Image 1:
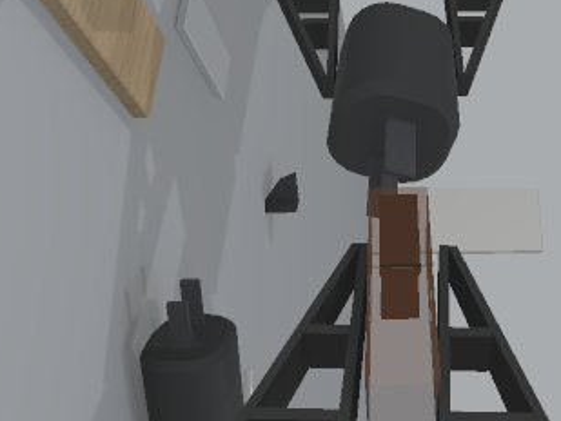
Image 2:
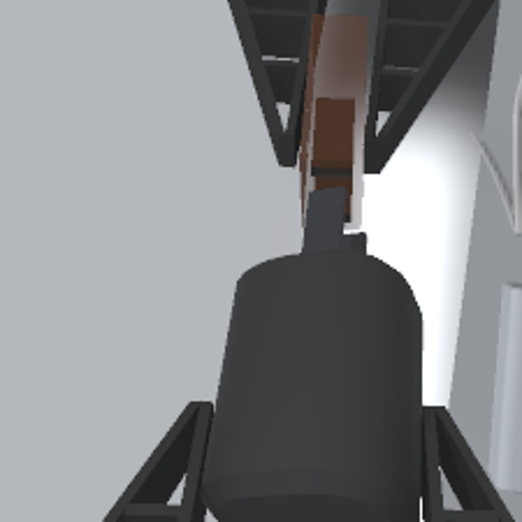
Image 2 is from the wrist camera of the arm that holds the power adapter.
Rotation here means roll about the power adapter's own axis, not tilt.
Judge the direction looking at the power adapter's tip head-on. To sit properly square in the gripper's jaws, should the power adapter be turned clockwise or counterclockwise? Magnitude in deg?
18 deg counterclockwise
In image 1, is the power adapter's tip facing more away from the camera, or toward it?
Toward
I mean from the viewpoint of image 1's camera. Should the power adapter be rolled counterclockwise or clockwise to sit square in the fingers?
Counterclockwise
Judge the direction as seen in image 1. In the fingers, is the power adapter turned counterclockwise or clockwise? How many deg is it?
18 deg clockwise
